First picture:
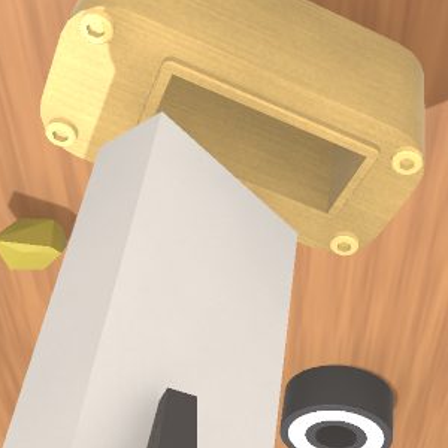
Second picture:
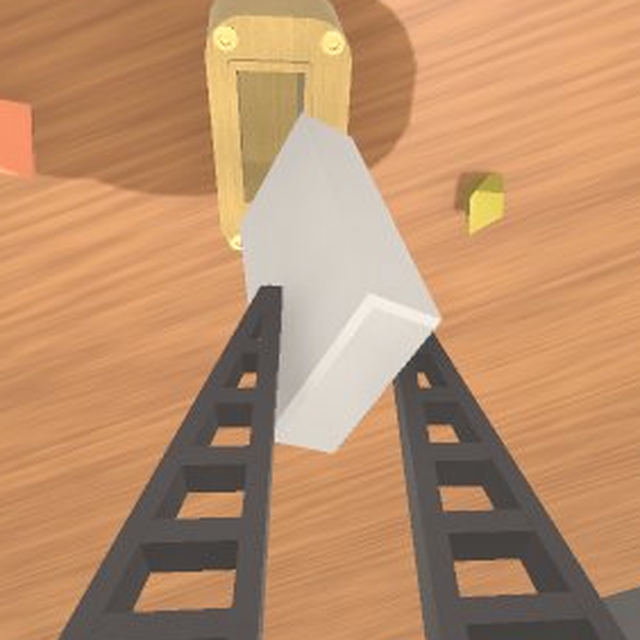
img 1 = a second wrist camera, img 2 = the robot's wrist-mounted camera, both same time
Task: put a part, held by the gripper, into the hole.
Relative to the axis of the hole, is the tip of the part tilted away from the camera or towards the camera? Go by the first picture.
Towards
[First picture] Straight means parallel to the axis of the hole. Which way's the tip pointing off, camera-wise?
Toward the camera.
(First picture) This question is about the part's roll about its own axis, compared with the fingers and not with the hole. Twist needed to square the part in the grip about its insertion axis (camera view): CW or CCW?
CCW
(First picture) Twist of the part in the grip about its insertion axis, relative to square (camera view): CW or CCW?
CW
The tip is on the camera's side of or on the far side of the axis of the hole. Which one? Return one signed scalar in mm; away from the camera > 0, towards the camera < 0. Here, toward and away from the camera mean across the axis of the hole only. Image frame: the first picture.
4
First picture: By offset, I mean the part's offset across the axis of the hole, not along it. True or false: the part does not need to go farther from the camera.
True
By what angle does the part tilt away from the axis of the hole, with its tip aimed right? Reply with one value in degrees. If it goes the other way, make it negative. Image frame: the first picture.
-2
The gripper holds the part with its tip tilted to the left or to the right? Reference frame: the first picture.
The tip is tilted to the left.
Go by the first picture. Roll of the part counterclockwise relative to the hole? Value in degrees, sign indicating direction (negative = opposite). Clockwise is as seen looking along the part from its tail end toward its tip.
-28
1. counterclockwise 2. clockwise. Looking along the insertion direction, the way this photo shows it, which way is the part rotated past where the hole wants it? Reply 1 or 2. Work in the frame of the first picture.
2
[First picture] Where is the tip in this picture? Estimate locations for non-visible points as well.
(204, 186)
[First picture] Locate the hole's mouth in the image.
(254, 148)
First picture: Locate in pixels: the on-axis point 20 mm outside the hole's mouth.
(240, 220)
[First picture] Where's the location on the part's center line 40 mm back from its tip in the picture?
(166, 368)
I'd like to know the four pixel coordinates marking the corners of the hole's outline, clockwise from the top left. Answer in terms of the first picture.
(172, 73), (366, 157), (327, 213), (143, 140)
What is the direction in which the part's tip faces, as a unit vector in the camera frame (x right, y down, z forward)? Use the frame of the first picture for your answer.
[0.06, -0.78, 0.62]
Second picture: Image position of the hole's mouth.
(272, 142)
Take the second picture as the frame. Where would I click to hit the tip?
(293, 180)
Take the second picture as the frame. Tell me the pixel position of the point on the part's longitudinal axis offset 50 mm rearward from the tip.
(323, 286)
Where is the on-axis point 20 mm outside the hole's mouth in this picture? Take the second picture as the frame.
(275, 177)
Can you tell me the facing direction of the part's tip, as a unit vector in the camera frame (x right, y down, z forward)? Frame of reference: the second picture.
[-0.24, -0.62, 0.75]
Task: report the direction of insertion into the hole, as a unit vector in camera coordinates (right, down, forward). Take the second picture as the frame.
[-0.18, -0.65, 0.74]
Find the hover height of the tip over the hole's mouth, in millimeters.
10 mm
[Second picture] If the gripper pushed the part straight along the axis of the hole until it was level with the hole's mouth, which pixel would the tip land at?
(291, 163)
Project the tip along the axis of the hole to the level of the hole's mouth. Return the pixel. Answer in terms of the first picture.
(212, 153)
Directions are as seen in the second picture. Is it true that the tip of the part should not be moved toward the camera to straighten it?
No
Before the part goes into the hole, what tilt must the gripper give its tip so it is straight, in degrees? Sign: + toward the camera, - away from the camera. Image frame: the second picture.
+2°
